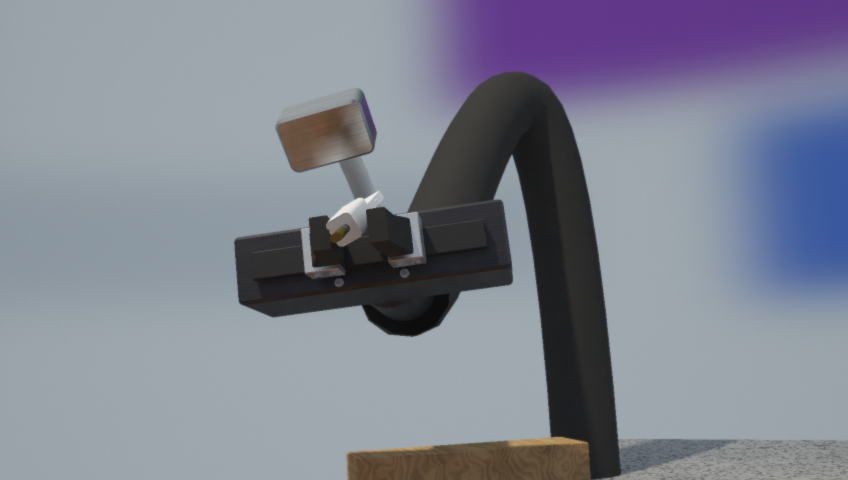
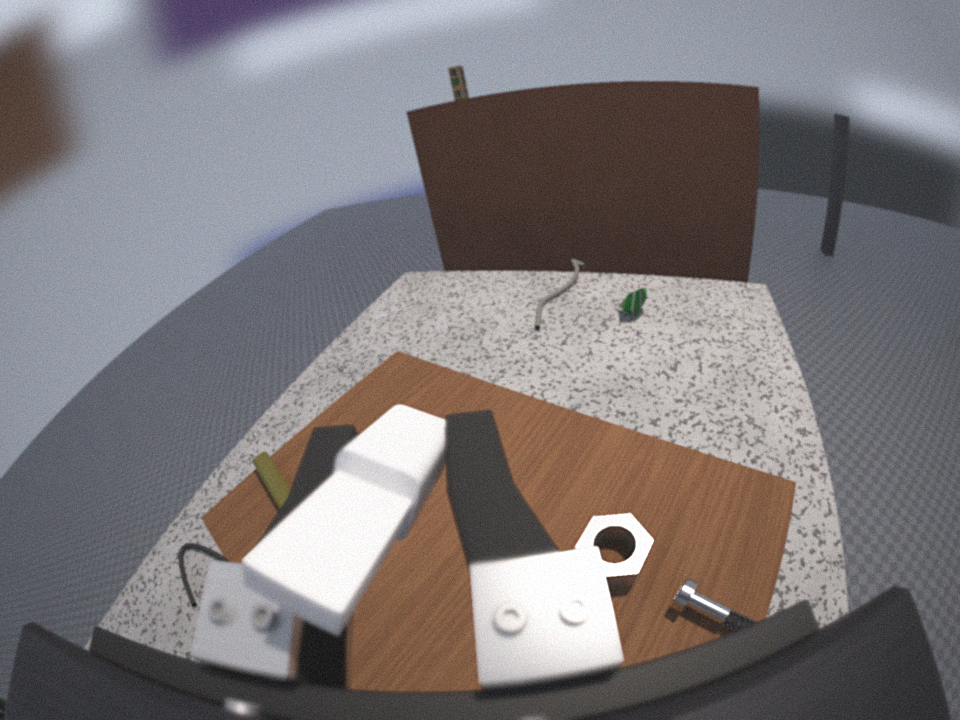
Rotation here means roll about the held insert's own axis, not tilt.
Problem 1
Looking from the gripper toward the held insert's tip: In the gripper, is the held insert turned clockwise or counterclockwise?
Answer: Clockwise
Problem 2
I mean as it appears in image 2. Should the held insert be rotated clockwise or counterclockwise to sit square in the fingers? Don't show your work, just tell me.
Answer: Counterclockwise
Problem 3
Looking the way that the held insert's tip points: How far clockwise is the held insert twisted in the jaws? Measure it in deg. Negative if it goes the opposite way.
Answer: 23
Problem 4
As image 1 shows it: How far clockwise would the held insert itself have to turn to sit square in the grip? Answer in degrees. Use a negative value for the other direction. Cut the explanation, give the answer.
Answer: 23
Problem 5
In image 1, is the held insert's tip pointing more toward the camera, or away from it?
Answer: Toward
